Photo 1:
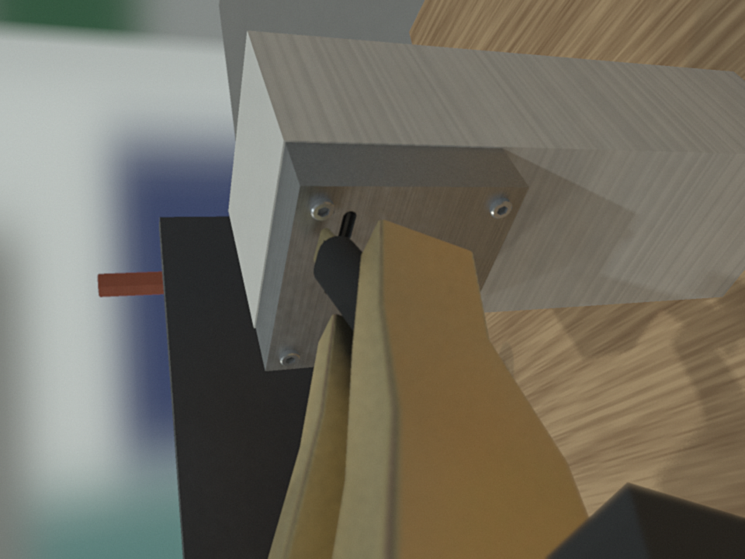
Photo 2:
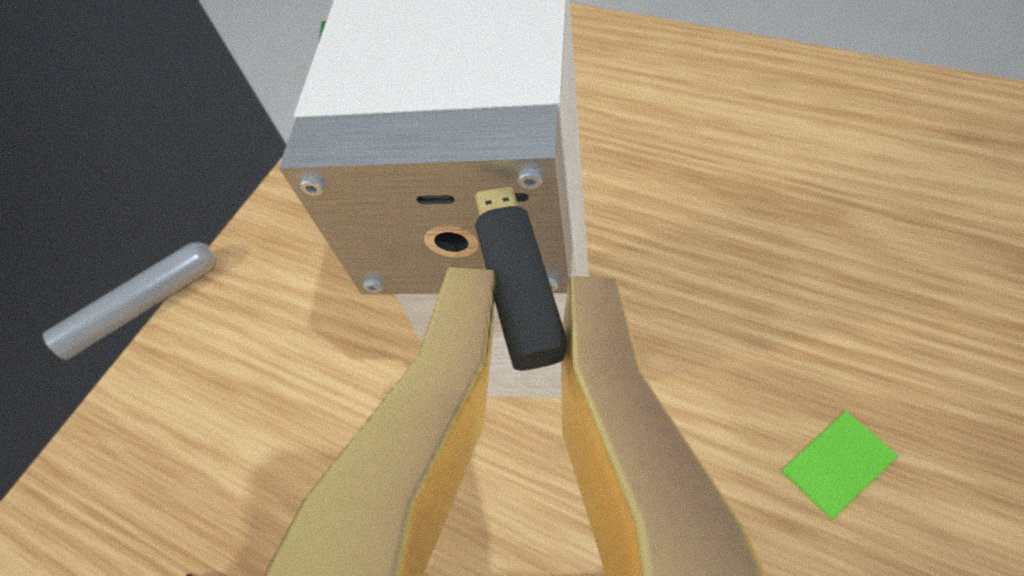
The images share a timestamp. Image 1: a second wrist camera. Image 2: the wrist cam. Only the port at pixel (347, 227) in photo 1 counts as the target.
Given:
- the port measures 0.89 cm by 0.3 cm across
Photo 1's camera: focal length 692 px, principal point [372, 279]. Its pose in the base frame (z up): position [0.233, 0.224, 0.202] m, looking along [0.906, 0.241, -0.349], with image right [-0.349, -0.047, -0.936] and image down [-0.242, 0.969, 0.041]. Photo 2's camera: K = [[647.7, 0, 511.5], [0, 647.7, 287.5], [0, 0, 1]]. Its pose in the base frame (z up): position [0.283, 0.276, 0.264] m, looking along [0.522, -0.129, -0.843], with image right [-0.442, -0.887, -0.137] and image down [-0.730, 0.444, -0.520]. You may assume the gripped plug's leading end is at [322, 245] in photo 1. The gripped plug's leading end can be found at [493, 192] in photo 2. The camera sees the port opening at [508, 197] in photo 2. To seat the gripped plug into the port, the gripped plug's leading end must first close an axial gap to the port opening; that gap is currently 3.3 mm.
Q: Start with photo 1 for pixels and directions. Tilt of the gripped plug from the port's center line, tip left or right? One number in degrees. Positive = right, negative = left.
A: -11.2

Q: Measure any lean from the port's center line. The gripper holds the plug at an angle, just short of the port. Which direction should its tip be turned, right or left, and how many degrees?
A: Right, 11.2 degrees

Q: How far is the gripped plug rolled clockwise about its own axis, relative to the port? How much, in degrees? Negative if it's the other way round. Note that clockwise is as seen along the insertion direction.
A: 9.8

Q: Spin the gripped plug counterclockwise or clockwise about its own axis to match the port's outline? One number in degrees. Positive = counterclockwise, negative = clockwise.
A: 9.8

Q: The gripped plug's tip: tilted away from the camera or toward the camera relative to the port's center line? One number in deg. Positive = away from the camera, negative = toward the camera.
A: 14.4
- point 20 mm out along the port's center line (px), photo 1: [372, 293]
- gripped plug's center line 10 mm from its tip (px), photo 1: [338, 266]
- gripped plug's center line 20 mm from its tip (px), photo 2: [516, 272]
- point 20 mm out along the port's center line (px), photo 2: [501, 274]
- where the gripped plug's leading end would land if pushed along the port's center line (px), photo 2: [494, 180]
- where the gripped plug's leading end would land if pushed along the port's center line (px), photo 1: [318, 235]

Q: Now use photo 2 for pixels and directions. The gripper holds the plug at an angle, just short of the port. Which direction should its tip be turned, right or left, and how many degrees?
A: Right, 18.2 degrees
